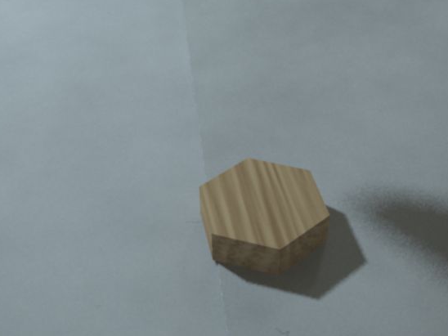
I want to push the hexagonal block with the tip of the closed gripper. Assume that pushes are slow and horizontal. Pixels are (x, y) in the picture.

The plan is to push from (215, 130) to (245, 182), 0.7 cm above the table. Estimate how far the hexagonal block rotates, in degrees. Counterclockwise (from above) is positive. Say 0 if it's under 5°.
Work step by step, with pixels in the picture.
In the picture, it goes mostly down.
The center of mass is at (262, 213).
The push's line passes through the center of mass.
Pushing down, through the center of mass, slides it with almost no turn.
Answer: 0
